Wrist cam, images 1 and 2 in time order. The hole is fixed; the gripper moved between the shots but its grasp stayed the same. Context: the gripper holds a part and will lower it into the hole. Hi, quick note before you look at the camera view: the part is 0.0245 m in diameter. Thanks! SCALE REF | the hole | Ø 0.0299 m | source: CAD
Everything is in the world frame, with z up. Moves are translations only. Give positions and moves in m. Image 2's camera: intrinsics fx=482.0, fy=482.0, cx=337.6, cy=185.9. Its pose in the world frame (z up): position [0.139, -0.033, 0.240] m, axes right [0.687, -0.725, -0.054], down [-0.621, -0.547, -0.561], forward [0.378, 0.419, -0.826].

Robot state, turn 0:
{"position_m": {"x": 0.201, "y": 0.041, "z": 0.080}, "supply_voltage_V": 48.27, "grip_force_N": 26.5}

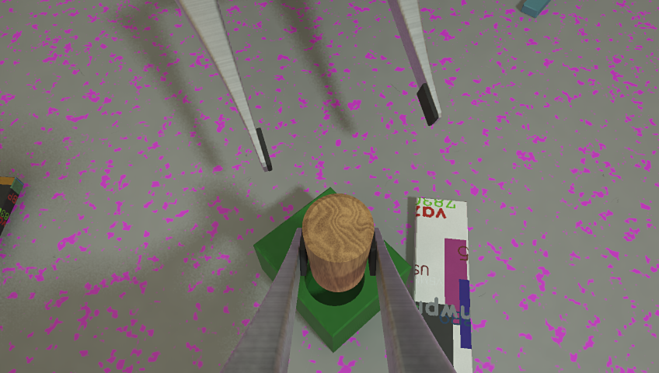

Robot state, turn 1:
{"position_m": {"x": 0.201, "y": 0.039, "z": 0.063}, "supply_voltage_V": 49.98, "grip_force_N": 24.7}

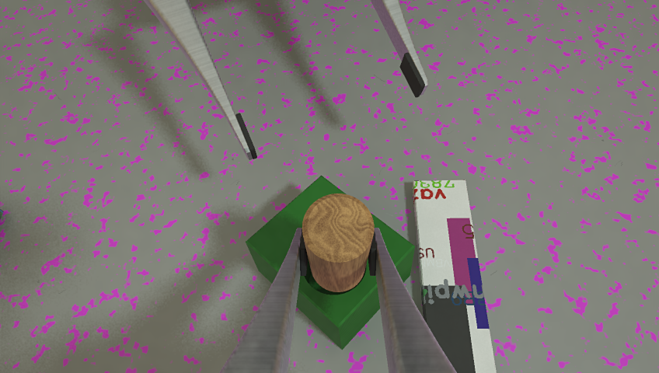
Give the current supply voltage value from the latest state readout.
49.98 V

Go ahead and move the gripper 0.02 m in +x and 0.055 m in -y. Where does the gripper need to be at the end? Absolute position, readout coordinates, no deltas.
{"x": 0.221, "y": -0.016, "z": 0.063}

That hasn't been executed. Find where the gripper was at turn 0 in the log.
{"x": 0.201, "y": 0.041, "z": 0.080}
